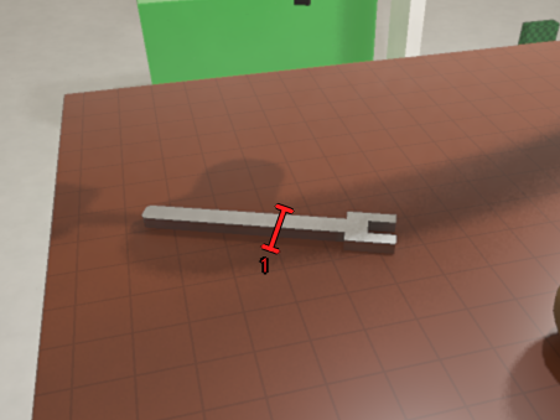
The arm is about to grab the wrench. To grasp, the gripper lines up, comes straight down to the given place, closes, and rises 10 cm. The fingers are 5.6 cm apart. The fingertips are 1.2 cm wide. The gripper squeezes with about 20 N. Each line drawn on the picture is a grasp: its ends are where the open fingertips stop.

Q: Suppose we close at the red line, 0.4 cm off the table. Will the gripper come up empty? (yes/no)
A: no
